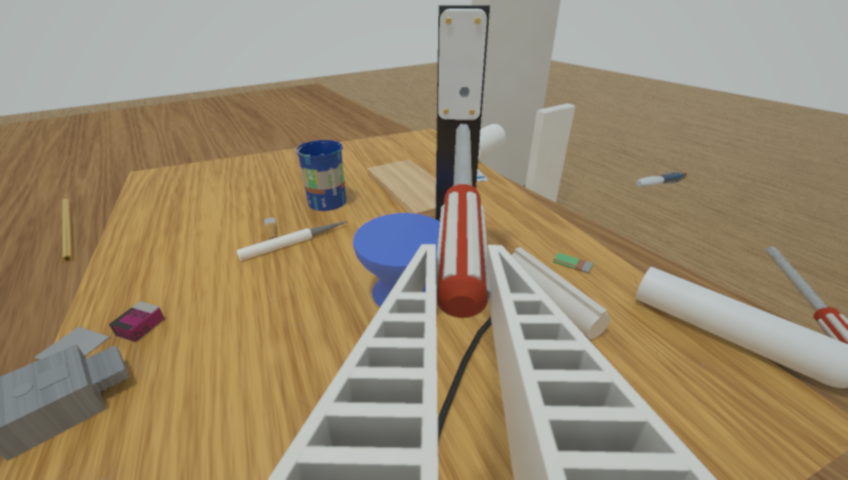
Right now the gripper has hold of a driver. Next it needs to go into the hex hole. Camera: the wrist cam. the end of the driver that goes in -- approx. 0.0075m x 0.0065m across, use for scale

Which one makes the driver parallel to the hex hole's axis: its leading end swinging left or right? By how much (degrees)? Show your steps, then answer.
Leading end at [463, 129]
50 mm back along its center line: [462, 165]
If it were straight, that would be at [460, 164]
The difference has a component of 2.5 px right
At about 2.2 px/mm, that's 2.5 / 2.2 = 1.1 mm
Its back end leans asin(1.1 / 50) = 1° that way, so its leading end points left
=> 1 degree right
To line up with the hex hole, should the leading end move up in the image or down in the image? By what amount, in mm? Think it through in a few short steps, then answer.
Leading end at [463, 129], hex hole at [464, 92]
Gap along the axis ≈ 62.9 mm
Pushed straight in, it lands at [465, 101]
Its miss has a component of 8.8 px down in the image
Scale that way ≈ 1.51 px/mm
Offset = 8.8 / 1.51 = 5.8 mm
=> 5.8 mm up
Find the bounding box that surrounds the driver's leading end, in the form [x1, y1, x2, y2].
[457, 124, 468, 135]
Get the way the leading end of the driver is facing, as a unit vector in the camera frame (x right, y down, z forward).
[0.09, -0.56, 0.83]
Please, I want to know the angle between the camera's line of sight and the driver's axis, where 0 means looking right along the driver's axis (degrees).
18
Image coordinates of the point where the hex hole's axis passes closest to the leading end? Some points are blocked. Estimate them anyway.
[462, 119]
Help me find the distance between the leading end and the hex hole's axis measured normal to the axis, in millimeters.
5.9
